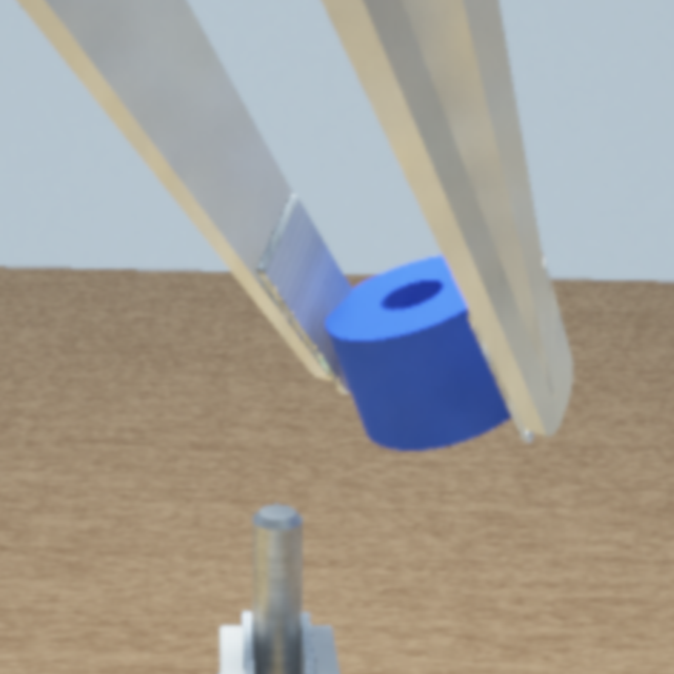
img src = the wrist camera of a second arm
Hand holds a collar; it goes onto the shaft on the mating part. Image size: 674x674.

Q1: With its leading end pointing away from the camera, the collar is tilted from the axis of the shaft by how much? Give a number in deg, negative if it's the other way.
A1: 7
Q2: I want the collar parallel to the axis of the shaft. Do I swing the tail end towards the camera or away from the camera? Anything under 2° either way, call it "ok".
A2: Away
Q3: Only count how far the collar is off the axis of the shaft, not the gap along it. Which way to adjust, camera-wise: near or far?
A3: Near.
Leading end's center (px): (449, 404)
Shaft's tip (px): (277, 512)
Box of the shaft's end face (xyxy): [259, 504, 295, 519]
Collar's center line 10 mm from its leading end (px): (426, 336)
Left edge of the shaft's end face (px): (259, 511)
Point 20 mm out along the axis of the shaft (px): (278, 357)
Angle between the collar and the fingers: 37°
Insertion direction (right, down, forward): [0.00, 0.96, 0.28]
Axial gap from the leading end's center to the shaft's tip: 10.4 mm
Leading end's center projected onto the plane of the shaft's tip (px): (446, 478)
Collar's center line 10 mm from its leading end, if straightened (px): (453, 329)
